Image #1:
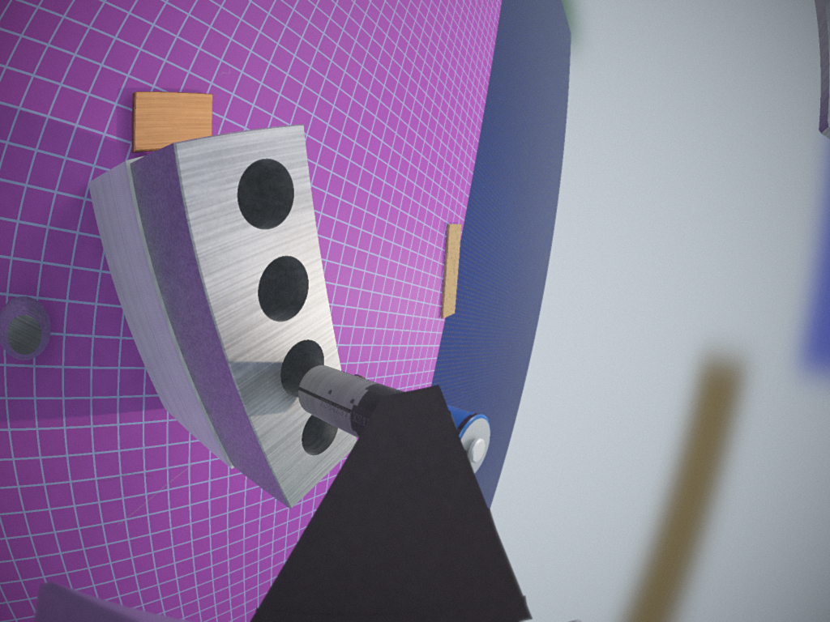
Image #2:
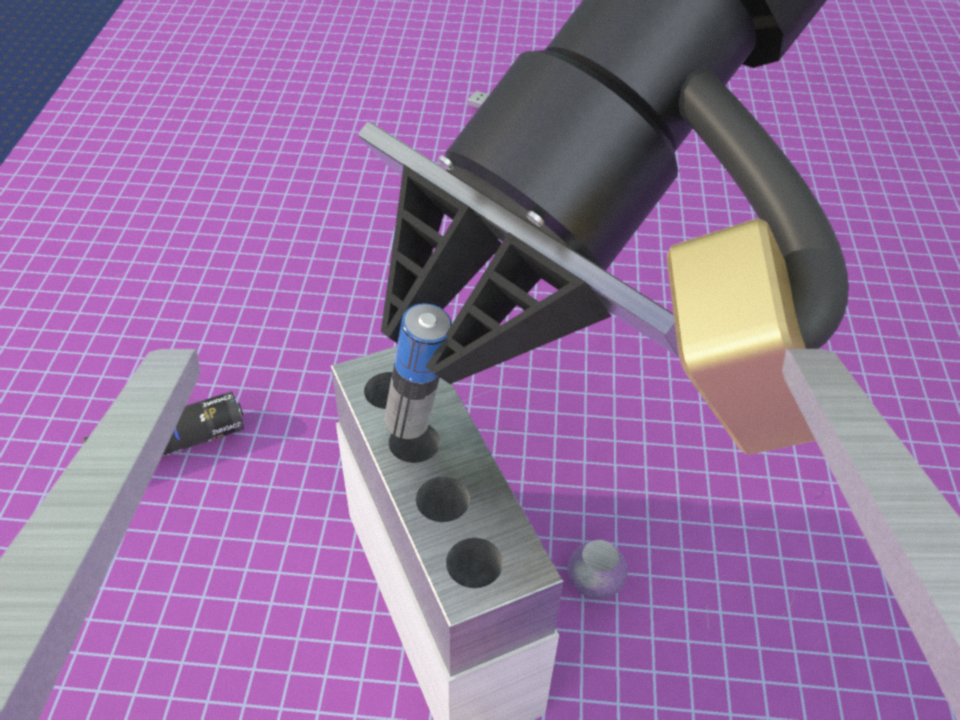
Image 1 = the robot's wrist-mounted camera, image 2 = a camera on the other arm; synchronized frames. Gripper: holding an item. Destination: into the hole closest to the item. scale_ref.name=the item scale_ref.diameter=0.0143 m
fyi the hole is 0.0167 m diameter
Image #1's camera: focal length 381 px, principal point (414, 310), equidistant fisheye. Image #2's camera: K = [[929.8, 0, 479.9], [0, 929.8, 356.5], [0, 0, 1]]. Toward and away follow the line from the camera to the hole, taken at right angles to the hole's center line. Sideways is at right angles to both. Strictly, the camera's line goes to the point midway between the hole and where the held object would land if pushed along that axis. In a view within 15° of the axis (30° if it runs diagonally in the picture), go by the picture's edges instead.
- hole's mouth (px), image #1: (303, 368)
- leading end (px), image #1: (318, 389)
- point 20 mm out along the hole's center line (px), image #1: (358, 390)
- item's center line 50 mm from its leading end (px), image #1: (473, 449)
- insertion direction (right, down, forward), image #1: [-0.85, -0.18, 0.50]
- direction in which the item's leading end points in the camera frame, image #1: [-0.77, -0.10, 0.63]
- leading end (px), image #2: (406, 421)
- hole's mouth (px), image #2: (414, 441)
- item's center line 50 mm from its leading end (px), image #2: (427, 321)
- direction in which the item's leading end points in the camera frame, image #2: [-0.18, 0.61, 0.77]
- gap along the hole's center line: 4.0 mm
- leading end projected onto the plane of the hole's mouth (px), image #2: (406, 428)
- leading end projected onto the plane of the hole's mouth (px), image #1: (308, 385)

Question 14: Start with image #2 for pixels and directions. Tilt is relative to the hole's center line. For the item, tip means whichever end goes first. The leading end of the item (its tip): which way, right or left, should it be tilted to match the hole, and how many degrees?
Right, 9°

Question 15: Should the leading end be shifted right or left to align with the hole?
right

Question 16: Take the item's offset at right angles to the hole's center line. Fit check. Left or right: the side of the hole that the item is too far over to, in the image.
Left

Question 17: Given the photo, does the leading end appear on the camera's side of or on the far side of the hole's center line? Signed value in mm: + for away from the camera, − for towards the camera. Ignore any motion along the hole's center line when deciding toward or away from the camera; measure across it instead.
5.6

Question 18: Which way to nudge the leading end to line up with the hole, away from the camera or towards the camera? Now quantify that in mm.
towards, 5.6 mm

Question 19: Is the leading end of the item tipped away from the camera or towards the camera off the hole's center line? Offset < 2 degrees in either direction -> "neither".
away

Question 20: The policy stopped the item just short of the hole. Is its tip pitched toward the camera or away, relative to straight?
Its tip is pitched away from the camera.

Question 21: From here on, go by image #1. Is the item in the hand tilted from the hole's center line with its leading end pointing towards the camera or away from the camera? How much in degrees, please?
away, 10 degrees

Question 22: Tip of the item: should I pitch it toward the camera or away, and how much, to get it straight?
Toward, 10°
